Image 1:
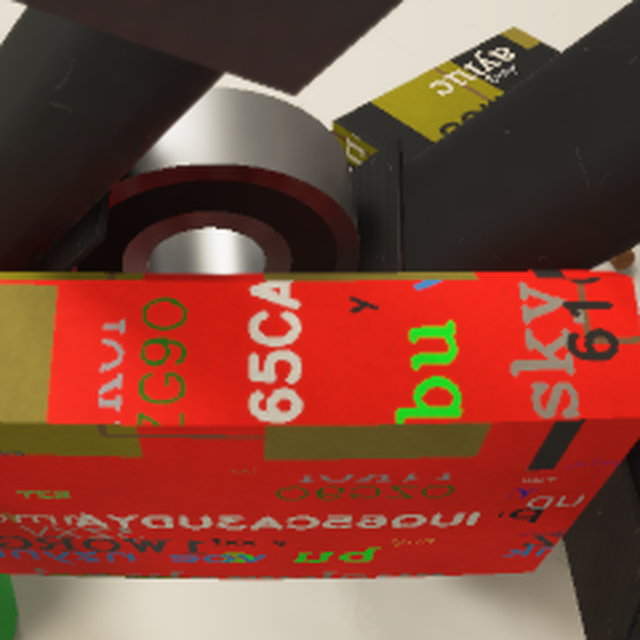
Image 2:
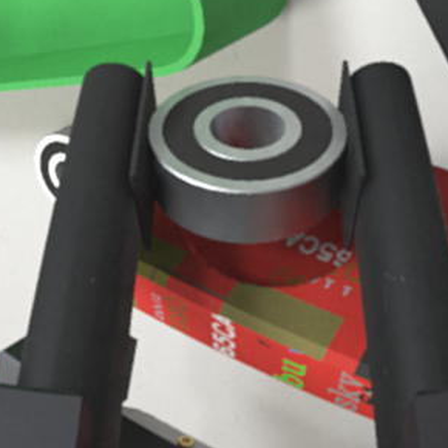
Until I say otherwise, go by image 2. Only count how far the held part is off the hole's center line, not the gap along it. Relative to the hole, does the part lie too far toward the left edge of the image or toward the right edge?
It lies too far toward the left edge.
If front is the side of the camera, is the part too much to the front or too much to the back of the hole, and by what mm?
Too much to the front, 2 mm.
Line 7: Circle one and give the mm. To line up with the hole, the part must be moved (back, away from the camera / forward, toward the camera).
Back, away from the camera, 2 mm
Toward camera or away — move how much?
2 mm away from the camera.
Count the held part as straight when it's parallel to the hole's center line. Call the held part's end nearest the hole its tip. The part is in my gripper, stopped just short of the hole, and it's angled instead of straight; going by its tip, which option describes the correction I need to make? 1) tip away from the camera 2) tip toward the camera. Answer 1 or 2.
1
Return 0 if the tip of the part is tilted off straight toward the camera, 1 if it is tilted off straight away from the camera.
0
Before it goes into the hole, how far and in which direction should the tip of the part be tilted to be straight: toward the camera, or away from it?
8° away from the camera
